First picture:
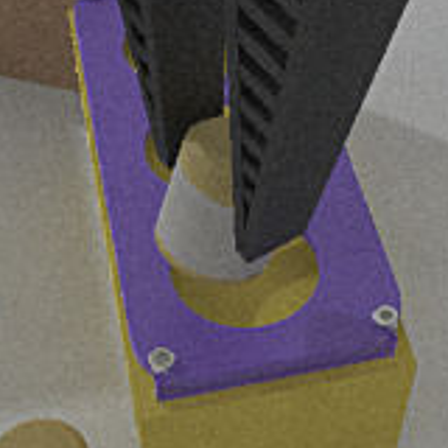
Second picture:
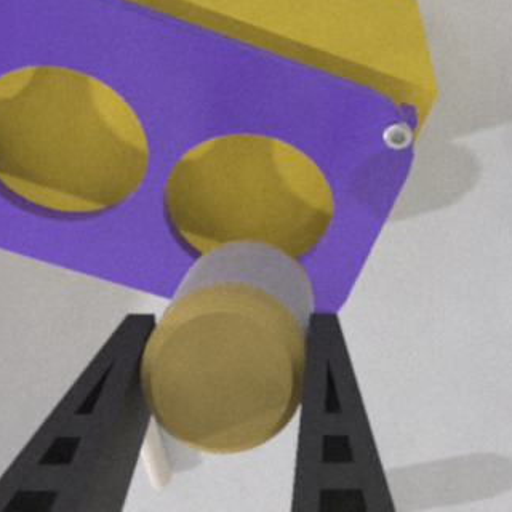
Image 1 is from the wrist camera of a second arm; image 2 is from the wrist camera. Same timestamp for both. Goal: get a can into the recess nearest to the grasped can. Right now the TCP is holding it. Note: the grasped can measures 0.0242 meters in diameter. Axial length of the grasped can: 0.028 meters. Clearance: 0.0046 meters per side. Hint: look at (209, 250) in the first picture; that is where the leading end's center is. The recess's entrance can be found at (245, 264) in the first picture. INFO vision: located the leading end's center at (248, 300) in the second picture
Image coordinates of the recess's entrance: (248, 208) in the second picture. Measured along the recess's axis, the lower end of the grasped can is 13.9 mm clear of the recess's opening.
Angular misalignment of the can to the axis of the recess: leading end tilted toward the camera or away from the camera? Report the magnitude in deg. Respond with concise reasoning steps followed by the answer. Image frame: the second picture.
If it were straight, the can would be seen about 43° from end-on
It's seen about 24° from end-on
Its rear end leans 43 - 24 = 19° toward the camera, so its leading end points away from the camera
Answer: away, 19°
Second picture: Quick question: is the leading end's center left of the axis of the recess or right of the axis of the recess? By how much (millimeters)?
right, 3.8 mm
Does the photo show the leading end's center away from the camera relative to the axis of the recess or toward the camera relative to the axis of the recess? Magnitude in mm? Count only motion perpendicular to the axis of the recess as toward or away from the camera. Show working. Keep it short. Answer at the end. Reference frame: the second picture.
The second picture: leading end at (248, 300), recess at (248, 208)
The first picture: leading end at (209, 250), recess at (245, 264)
Let g be the gap along the axis, d the offset away from the second picture's camera, and s the offset to the right in the second picture
s ≈ 3.8 mm
In the second picture it looks 15.7 mm out along the axis: 0.59 g + 0.81 d - 0.02 s = 15.7
In the first picture it looks 2.9 mm out along the axis: 0.6 g - 0.28 d - 0.75 s = 2.9
Solving: g = 13.9 mm, d = 9.3 mm
Answer: away, 9.3 mm
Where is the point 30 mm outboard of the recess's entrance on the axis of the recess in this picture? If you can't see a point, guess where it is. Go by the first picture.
(246, 174)
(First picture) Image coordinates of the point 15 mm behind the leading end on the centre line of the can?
(229, 196)
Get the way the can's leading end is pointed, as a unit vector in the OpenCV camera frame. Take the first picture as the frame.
[-0.32, 0.74, 0.59]
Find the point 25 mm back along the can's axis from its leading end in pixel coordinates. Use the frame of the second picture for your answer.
(224, 371)
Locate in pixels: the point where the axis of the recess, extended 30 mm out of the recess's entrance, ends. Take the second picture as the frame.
(219, 323)
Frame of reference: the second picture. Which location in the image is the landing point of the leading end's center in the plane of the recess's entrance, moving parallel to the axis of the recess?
(258, 250)
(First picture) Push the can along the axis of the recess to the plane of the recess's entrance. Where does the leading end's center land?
(210, 289)
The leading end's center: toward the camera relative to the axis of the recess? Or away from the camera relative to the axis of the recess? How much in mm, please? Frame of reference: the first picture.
toward, 6.7 mm
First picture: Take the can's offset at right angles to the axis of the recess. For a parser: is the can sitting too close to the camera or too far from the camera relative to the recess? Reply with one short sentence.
It is too close to the camera.
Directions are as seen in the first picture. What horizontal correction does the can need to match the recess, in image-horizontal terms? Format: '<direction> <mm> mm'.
right 7.6 mm
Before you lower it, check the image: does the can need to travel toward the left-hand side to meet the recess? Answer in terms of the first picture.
No
